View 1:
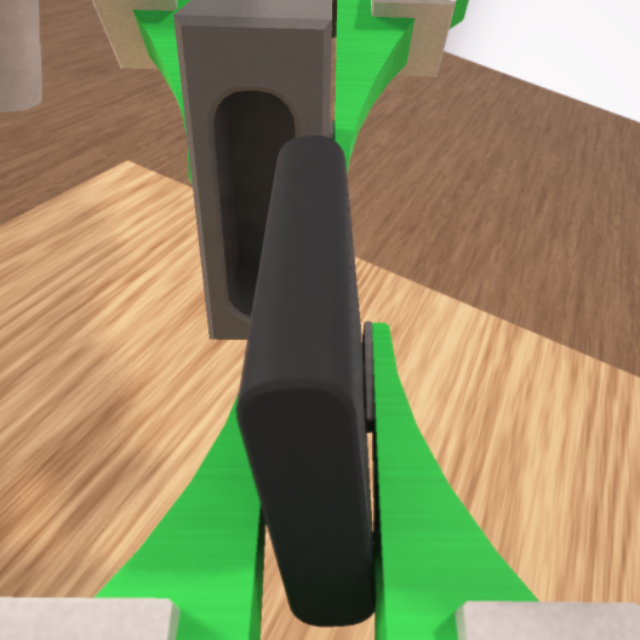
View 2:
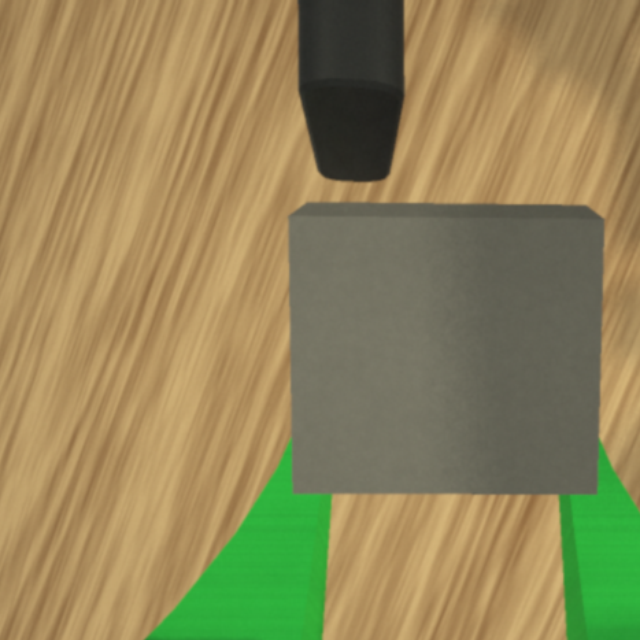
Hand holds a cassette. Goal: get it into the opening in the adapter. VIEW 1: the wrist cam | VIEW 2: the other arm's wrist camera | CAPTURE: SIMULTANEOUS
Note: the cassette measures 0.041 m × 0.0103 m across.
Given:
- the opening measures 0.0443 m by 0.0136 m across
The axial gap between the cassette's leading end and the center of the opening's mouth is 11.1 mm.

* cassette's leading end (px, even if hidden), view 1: [323, 253]
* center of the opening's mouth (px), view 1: [258, 218]
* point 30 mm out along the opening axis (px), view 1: [237, 311]
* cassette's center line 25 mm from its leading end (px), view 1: [321, 350]
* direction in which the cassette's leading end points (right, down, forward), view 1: [-0.01, -0.62, 0.78]
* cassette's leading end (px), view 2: [353, 145]
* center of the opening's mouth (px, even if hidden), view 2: [451, 239]
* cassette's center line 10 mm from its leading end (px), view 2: [352, 61]
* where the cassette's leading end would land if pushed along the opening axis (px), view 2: [353, 238]
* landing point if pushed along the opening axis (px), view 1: [324, 223]

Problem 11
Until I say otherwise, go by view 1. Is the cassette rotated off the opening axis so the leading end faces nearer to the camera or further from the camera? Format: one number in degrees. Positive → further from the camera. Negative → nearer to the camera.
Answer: -3

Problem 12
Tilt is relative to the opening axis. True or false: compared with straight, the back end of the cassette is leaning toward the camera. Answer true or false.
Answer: false

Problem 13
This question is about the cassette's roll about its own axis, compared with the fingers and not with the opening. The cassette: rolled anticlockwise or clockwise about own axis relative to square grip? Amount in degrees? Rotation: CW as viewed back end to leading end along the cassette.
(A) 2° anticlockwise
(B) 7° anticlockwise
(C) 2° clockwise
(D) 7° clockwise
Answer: B

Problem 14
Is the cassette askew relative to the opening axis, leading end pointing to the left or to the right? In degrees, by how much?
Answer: 1° left

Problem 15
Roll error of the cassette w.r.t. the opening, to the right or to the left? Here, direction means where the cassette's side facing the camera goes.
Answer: left

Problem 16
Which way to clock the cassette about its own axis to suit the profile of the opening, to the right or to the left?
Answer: right

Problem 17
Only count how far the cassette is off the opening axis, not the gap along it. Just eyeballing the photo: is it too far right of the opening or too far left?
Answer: It's too far right.

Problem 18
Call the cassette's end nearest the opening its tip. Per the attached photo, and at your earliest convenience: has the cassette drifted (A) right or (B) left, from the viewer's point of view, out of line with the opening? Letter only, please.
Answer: A
